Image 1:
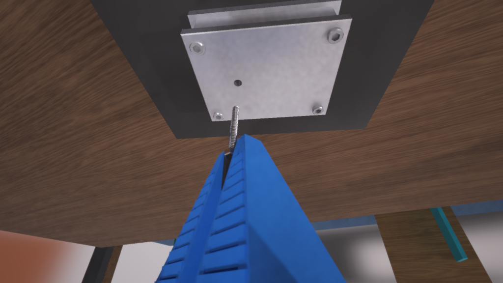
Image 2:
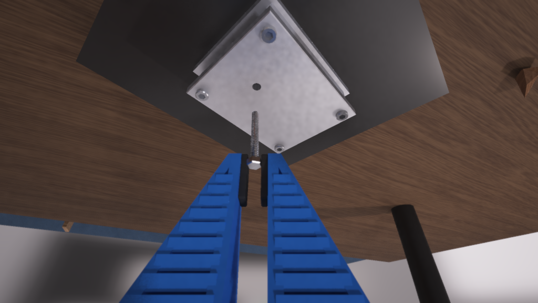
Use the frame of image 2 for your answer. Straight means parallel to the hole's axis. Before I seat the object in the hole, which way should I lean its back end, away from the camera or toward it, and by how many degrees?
Away from the camera, by 3 degrees.
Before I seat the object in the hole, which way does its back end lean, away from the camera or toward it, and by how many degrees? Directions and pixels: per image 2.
Toward the camera, by 3 degrees.
